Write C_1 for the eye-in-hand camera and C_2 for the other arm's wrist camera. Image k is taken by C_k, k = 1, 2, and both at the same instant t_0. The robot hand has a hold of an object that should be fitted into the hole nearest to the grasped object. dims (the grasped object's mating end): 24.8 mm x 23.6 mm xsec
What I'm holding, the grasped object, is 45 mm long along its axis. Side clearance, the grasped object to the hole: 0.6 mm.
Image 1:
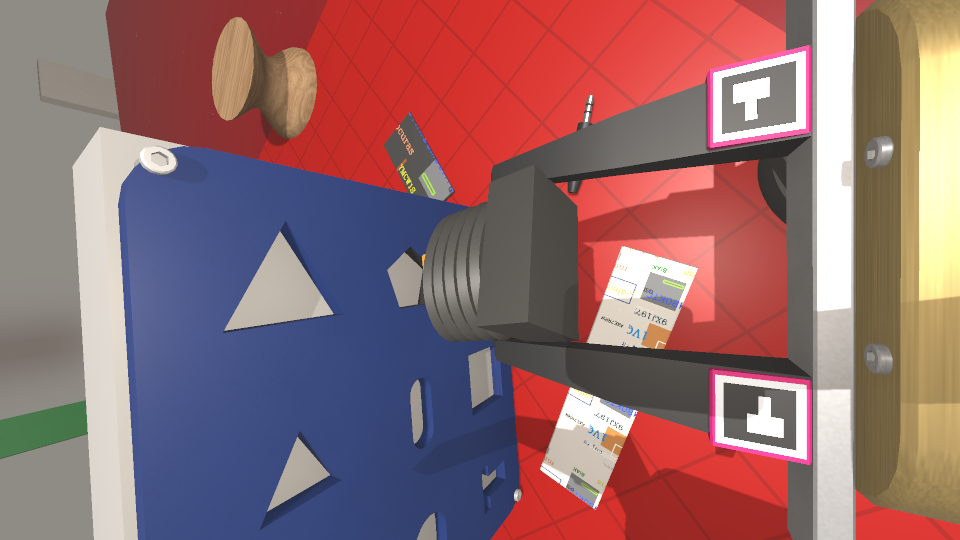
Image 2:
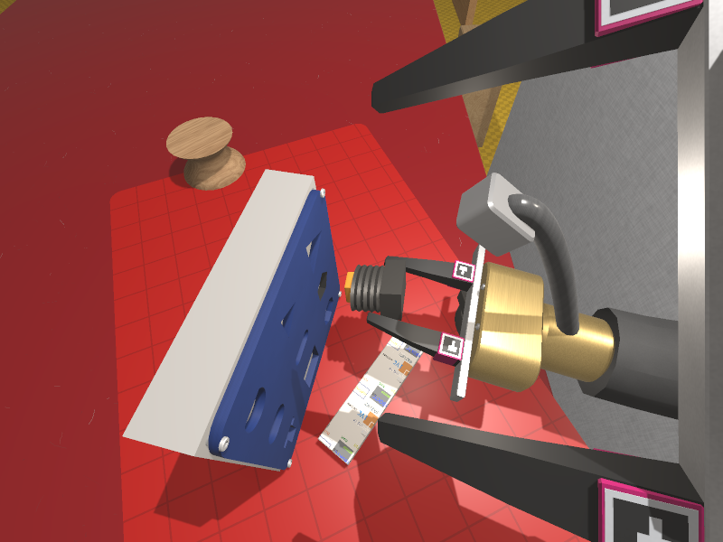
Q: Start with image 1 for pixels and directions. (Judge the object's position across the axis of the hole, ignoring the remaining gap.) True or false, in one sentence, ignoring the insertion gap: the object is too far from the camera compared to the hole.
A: False, it is not too far from the camera.
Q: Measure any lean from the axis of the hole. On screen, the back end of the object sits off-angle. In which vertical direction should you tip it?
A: Down
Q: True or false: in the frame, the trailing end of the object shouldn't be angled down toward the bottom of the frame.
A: False
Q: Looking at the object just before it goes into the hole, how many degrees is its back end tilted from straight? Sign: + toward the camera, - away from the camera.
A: +7°
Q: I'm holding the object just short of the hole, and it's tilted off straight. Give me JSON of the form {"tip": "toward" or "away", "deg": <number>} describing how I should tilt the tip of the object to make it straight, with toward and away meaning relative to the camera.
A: {"tip": "toward", "deg": 7}
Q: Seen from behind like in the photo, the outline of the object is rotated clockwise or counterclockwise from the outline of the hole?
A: clockwise
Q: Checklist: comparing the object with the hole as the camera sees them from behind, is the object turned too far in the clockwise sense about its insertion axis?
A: Yes
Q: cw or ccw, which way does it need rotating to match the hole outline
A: ccw
